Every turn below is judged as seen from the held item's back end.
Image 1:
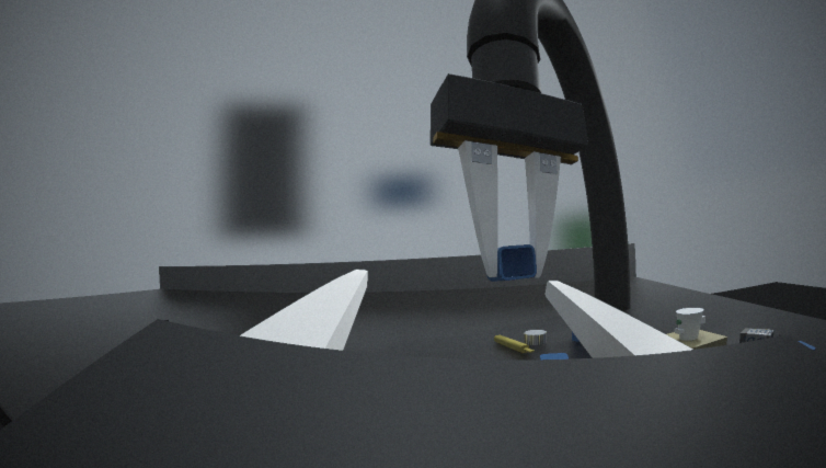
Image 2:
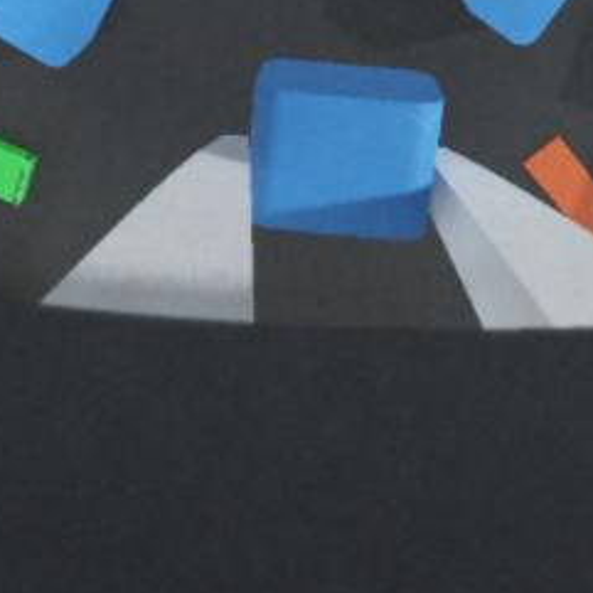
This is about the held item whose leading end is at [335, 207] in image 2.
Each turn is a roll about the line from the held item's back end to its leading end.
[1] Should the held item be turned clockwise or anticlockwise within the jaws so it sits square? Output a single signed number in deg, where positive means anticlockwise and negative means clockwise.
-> 7
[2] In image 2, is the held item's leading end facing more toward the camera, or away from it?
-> away
